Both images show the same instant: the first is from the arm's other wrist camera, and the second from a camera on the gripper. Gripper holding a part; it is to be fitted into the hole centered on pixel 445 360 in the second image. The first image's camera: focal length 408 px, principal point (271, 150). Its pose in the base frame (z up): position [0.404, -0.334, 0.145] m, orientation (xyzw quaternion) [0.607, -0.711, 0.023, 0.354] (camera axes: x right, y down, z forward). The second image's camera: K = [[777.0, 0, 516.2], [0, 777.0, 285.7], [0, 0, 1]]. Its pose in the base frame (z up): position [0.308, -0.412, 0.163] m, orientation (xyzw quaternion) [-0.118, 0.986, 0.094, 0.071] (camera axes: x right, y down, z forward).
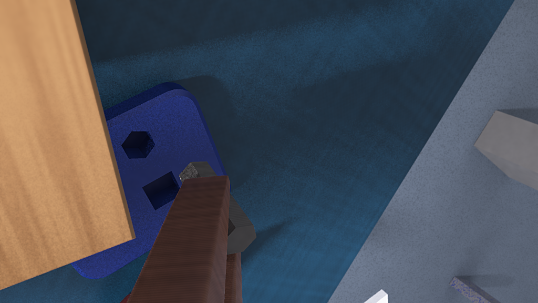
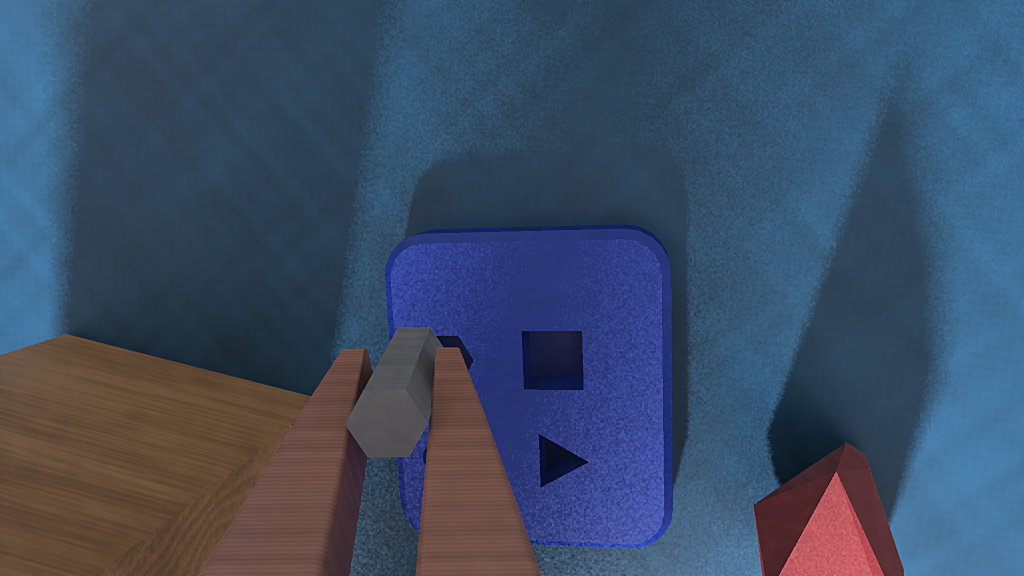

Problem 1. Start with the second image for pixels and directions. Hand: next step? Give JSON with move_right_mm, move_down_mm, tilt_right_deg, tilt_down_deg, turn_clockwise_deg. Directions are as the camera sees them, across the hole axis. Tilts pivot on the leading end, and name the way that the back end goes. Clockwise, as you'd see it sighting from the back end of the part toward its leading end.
{"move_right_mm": -2.3, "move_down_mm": 8.9, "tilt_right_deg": -9, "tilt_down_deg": -3, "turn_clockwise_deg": -2}
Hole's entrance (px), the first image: (138, 145)
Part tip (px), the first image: (195, 174)
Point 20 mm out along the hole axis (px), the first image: (157, 169)
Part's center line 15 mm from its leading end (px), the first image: (215, 204)
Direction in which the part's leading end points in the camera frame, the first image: [-0.52, -0.54, 0.66]
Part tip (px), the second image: (415, 354)
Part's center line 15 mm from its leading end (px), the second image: (402, 385)
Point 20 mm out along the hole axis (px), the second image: (418, 389)
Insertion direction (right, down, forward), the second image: [0.16, -0.17, 0.97]
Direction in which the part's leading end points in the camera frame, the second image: [0.00, -0.22, 0.98]
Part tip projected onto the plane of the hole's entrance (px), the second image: (455, 318)
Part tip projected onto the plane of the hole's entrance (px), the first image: (164, 139)
